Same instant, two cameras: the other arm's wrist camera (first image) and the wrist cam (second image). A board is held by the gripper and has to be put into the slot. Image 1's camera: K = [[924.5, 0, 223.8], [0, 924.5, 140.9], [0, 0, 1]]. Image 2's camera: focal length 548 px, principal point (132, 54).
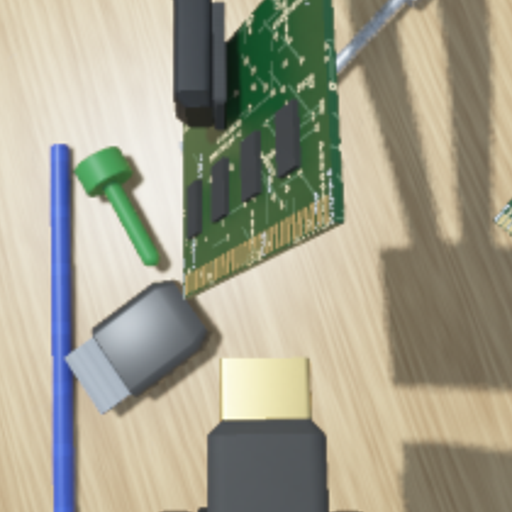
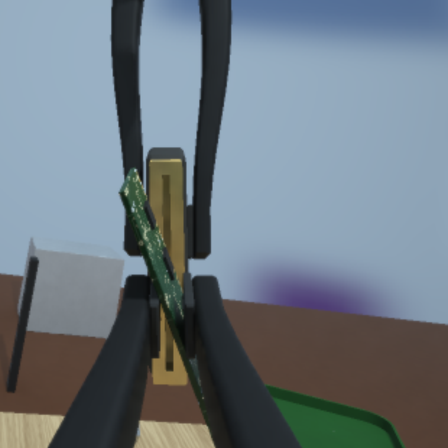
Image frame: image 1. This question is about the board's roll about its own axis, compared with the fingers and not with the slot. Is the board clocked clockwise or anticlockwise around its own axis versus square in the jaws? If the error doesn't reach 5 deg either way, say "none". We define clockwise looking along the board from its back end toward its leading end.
anticlockwise
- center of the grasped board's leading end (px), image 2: (170, 265)
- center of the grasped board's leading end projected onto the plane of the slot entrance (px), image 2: (170, 250)
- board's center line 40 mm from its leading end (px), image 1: (243, 34)
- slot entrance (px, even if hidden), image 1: (255, 380)
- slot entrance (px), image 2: (167, 271)
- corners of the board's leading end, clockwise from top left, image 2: (131, 172), (136, 170), (210, 362), (205, 364)
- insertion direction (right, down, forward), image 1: [0.01, 0.95, -0.32]
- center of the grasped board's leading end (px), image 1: (248, 268)
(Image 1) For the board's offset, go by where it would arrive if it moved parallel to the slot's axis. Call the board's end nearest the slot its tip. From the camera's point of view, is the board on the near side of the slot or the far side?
The near side.
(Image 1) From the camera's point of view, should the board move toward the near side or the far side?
Toward the far side.
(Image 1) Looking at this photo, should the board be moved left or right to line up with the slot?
It should be moved right.
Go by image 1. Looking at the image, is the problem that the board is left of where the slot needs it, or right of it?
It's left of it.
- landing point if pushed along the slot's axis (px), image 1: (251, 377)
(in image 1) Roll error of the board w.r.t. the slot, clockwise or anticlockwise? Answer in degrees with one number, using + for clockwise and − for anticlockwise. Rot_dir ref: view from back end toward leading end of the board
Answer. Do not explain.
-20
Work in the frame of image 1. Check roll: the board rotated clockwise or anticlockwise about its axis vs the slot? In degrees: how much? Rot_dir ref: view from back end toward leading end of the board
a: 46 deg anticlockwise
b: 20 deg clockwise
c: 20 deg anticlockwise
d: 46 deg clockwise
c
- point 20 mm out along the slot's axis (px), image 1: (253, 254)
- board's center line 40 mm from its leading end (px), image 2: (171, 319)
